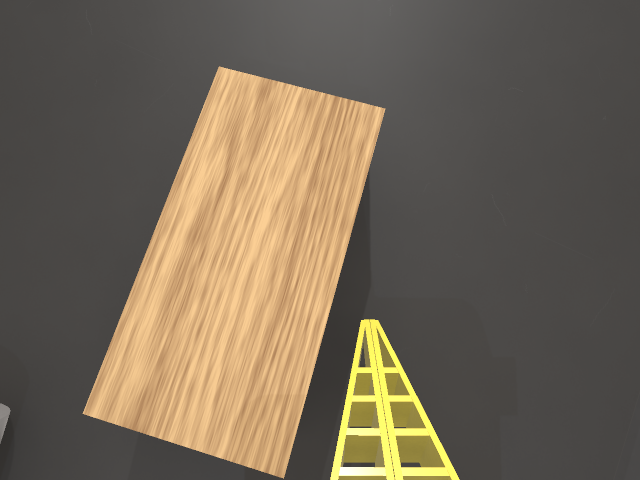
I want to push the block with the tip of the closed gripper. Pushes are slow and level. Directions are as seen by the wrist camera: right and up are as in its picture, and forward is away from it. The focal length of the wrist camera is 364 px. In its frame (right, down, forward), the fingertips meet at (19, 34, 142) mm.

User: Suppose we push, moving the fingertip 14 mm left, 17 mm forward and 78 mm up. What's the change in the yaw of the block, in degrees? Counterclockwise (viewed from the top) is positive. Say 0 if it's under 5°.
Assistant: 9
